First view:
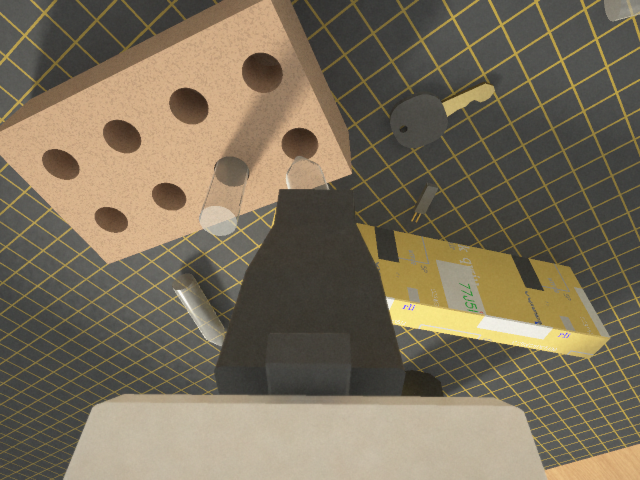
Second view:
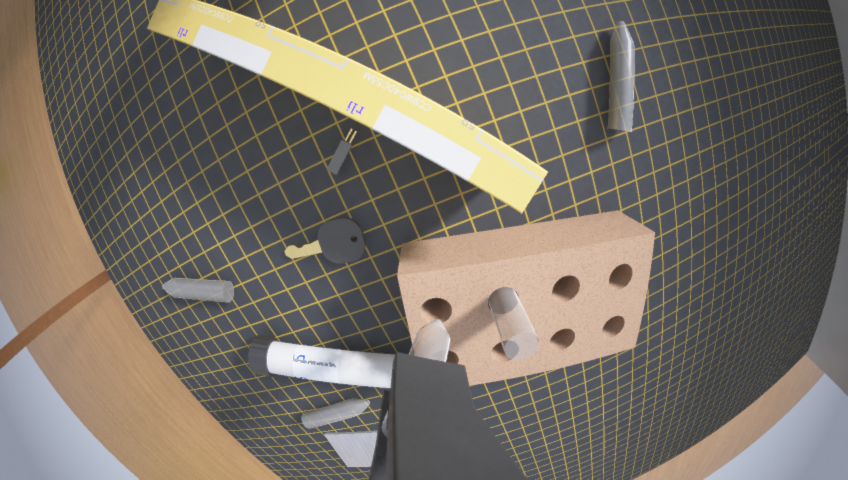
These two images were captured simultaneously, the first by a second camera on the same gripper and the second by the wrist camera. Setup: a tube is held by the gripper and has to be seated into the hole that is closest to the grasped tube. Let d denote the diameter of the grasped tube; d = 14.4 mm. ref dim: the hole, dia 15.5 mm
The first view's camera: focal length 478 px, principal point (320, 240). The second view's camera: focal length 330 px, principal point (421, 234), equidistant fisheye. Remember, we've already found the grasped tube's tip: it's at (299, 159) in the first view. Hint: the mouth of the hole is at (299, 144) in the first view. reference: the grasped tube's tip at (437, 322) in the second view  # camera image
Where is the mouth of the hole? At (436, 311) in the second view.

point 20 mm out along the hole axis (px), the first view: (297, 170)
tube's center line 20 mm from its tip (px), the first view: (307, 186)
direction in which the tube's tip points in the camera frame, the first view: [-0.19, -0.63, 0.76]
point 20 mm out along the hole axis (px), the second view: (437, 336)
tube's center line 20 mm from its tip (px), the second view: (430, 348)
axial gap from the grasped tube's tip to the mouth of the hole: 10.7 mm
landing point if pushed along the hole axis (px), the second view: (436, 309)
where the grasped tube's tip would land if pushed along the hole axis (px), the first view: (300, 146)

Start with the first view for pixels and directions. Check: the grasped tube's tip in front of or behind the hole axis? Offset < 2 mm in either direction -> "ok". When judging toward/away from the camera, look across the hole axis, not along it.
ok

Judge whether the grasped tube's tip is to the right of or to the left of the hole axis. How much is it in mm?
right, 0.2 mm

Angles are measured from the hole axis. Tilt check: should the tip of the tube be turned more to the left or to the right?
right

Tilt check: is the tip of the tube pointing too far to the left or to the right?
left

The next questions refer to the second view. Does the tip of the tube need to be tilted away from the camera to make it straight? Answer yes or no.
no

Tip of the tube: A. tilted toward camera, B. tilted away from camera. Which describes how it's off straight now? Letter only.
B

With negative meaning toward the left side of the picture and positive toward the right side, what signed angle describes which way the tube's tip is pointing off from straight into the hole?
+11°

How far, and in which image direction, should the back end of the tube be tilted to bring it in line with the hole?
11° to the right
